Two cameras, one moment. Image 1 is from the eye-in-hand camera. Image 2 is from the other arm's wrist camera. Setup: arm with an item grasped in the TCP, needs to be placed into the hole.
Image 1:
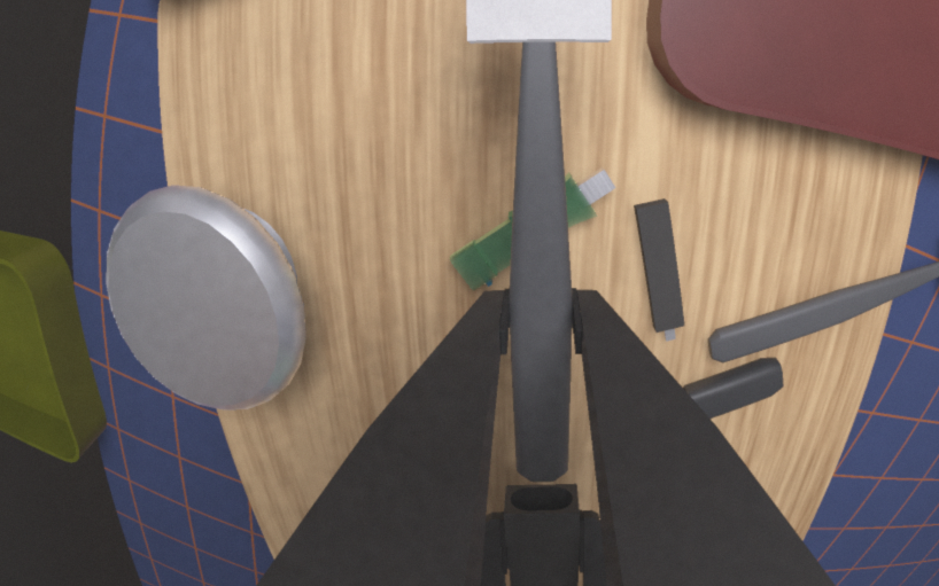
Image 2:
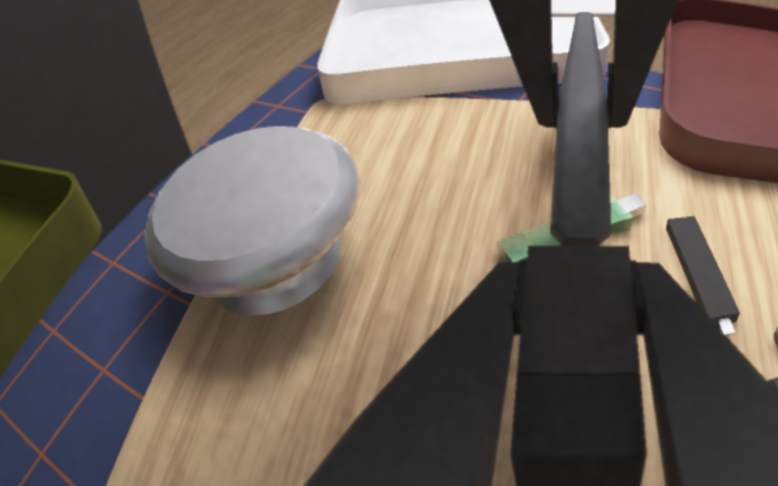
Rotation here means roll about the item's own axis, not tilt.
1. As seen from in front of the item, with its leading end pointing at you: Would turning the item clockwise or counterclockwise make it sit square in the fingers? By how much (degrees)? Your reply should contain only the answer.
0°
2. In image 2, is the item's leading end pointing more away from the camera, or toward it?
toward
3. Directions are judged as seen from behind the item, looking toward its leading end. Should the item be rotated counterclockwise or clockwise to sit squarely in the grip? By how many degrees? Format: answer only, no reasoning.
0°
